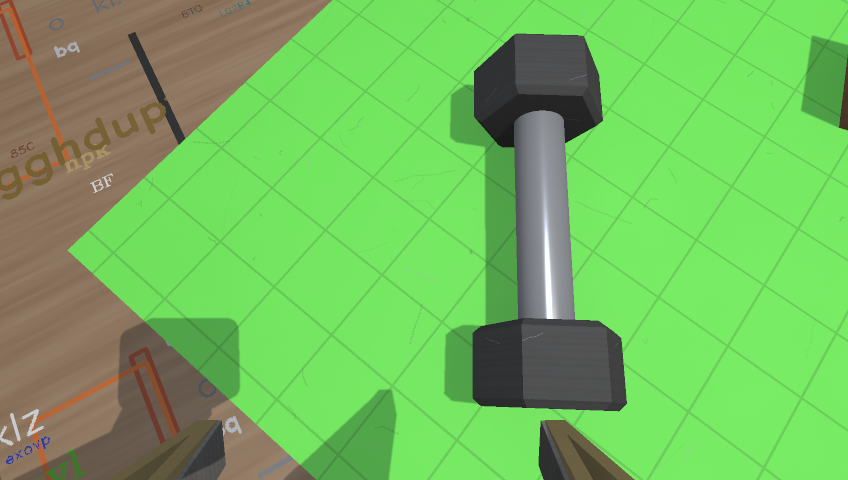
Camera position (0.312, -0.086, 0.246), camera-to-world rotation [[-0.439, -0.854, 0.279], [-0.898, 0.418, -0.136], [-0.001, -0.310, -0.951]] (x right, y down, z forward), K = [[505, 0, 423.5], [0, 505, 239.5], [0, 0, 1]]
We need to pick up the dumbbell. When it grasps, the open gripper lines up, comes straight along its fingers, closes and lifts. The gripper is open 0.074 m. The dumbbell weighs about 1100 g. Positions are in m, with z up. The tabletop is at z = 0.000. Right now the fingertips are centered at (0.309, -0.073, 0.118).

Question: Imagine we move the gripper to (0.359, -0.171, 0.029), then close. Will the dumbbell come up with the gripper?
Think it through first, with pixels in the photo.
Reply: Open fingertips: (464, 222) and (626, 222)
Their height above the table: 0.029 m
Way in: clear.
The fingers overlap it by 0.016 m from their tips.
Width at the pads: 0.023 m
Once gripped, the pads press on it head-on.
Weight: about 1100 g
Center of mass: (542, 219)
The pads can hold that.
Answer: Yes.
